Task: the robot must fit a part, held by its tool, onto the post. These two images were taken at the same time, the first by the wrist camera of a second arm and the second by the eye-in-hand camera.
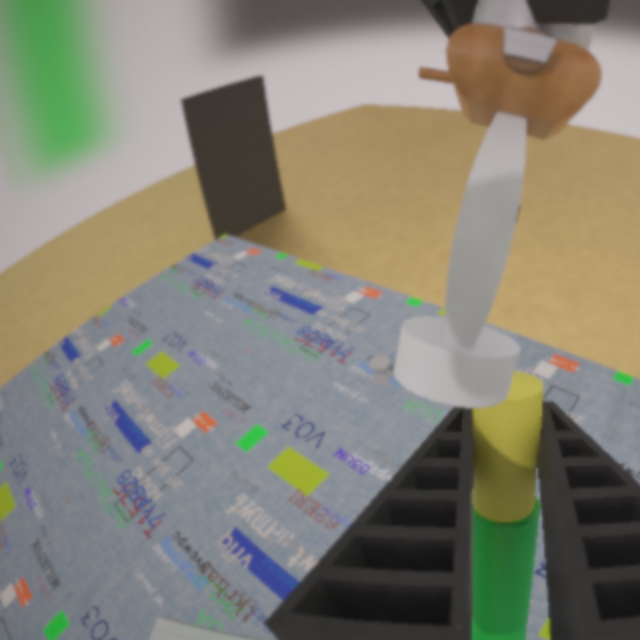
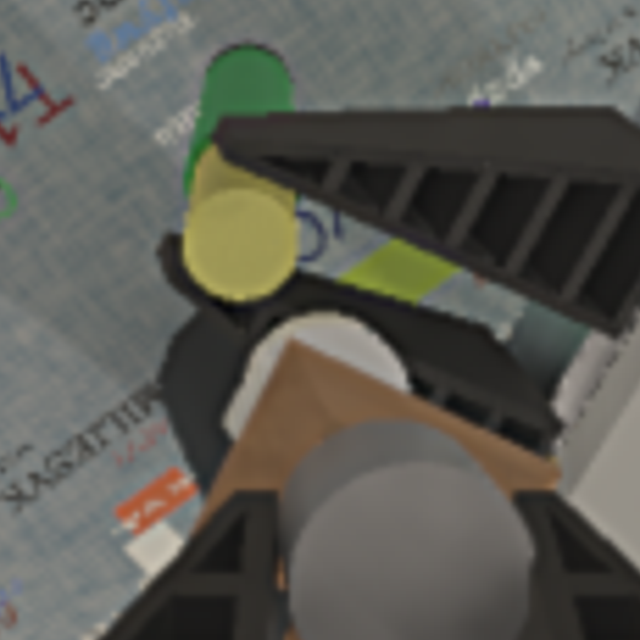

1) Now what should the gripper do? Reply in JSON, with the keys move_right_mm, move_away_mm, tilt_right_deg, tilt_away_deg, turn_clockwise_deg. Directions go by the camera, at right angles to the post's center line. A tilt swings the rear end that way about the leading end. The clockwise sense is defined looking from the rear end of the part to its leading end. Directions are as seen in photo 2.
{"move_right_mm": -9.0, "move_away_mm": -16.9, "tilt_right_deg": -3, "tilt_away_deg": 12, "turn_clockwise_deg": 0}
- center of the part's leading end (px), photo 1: (451, 382)
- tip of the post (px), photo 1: (508, 384)
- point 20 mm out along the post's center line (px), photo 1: (511, 287)
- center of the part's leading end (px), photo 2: (321, 391)
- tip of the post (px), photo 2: (240, 244)
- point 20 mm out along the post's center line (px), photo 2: (238, 300)
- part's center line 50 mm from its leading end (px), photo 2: (378, 510)
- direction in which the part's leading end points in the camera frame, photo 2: [-0.10, -0.21, 0.97]
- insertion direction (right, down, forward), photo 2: [-0.05, -0.41, 0.91]
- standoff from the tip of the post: 0.75 cm
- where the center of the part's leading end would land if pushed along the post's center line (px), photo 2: (319, 367)
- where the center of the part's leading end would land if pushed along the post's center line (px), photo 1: (452, 421)
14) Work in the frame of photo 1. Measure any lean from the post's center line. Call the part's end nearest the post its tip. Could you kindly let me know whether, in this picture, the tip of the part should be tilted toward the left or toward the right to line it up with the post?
The tip should be tilted toward the right.
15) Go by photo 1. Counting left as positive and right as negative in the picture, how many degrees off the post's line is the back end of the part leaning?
-12°
